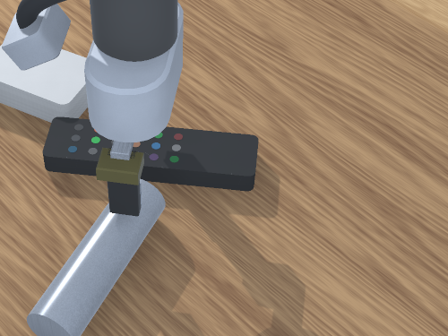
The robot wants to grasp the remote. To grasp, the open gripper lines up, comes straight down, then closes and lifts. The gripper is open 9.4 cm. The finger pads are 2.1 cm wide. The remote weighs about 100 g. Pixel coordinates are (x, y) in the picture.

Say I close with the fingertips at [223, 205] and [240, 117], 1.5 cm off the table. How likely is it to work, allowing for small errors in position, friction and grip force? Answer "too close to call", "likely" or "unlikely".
too close to call
